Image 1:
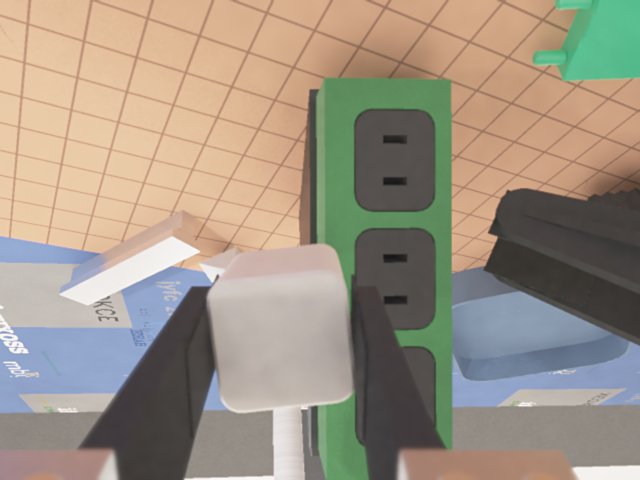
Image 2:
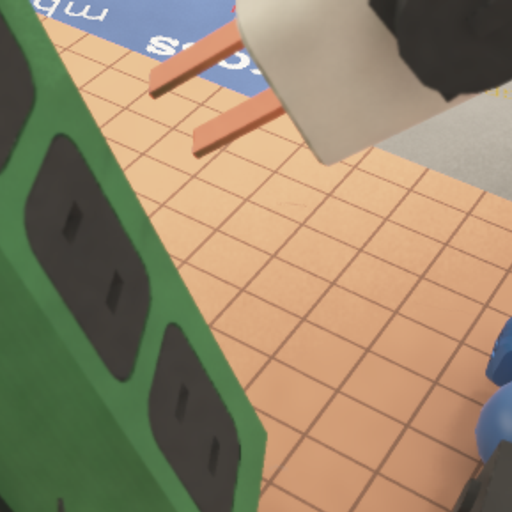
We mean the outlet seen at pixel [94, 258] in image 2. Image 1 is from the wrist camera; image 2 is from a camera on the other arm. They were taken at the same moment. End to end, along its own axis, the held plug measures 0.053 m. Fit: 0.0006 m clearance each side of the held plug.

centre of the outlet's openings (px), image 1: [395, 279]
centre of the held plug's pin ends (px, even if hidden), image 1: [290, 284]
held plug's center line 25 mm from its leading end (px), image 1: [287, 307]
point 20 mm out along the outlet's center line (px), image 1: [412, 286]
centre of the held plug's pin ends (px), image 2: [172, 116]
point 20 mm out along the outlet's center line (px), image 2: [230, 217]
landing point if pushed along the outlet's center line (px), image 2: [134, 130]
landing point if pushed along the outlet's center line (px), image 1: [289, 282]

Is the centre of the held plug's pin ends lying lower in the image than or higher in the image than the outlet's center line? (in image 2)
higher

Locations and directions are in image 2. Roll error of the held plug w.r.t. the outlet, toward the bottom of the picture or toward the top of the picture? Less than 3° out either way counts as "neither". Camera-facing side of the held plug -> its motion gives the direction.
down

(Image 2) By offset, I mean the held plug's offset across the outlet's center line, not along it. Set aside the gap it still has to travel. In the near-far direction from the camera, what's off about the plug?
It's too far from the camera.

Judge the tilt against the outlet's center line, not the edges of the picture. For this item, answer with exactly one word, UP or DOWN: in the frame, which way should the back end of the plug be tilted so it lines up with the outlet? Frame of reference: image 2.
DOWN

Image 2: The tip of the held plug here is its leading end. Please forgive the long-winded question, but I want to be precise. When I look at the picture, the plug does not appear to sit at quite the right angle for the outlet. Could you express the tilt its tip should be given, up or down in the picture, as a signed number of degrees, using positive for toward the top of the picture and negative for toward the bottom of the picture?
+8°

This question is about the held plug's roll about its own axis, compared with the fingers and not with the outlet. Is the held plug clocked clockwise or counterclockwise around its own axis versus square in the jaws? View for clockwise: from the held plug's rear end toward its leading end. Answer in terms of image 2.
counterclockwise

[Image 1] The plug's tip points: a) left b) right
b

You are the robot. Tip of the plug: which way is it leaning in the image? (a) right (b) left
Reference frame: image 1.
a
